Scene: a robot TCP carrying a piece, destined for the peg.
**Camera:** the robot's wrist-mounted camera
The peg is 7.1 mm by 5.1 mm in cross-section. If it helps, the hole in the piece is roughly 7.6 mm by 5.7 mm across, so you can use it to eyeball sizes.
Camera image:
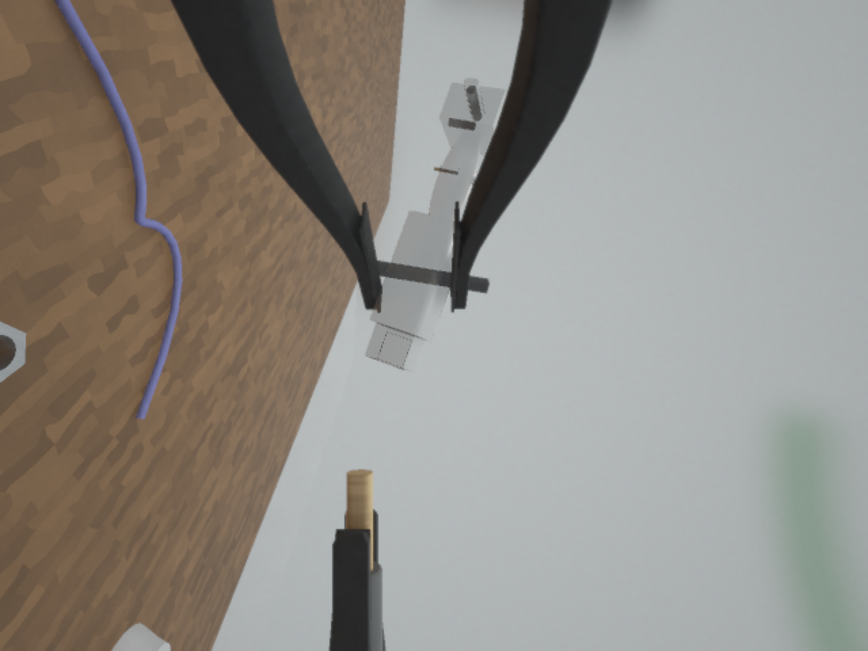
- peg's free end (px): [359, 472]
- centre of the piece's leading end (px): [389, 363]
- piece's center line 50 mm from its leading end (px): [448, 198]
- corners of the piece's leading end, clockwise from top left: [363, 355], [377, 358], [414, 372], [402, 370]
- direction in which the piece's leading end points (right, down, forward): [-0.33, 0.94, -0.07]
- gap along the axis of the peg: 29 mm
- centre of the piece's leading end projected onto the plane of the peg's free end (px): [389, 468]
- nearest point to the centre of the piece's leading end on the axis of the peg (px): [359, 364]
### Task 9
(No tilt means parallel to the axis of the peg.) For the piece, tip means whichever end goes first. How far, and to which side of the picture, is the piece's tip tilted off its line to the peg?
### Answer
20° to the left
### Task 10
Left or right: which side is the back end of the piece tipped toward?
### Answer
Right
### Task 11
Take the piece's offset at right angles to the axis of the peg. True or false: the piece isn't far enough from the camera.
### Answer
False
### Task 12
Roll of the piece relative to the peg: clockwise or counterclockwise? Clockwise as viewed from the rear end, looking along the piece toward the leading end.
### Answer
clockwise
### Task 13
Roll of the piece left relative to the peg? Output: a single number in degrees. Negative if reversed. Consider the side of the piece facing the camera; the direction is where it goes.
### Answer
16
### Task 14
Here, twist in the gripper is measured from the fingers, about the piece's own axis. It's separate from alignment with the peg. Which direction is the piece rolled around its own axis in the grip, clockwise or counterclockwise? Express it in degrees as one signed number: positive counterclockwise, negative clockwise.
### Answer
-16
